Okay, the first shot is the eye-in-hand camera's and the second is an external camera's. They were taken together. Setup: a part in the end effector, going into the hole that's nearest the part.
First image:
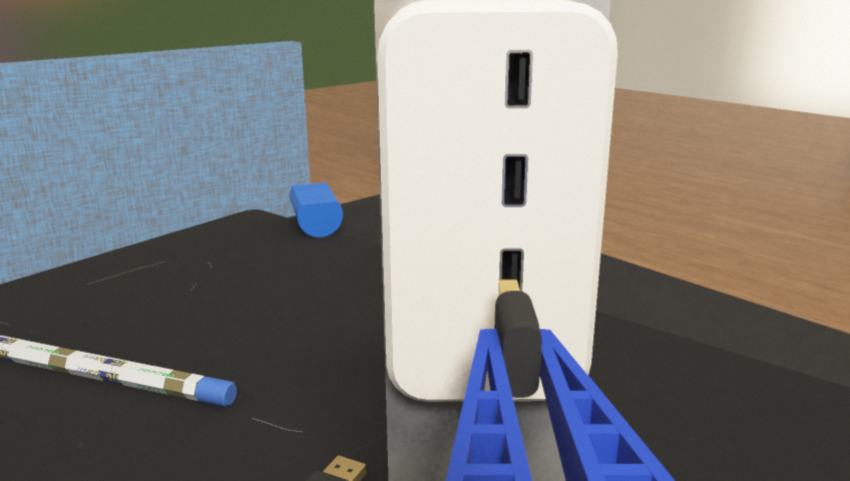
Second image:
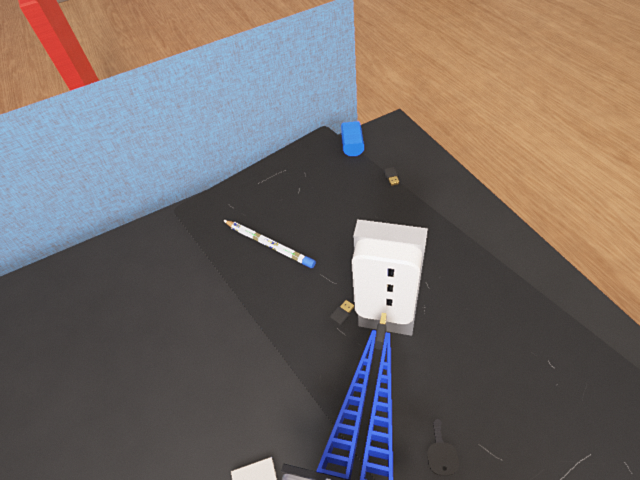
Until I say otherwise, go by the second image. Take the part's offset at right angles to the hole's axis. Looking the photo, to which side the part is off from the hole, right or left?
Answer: Left

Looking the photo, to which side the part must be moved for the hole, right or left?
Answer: Right

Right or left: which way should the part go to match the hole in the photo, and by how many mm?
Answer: Right, 2 mm

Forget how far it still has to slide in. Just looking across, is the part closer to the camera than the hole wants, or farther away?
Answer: farther away

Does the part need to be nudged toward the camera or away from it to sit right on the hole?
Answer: Toward it

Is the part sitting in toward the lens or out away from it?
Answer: out
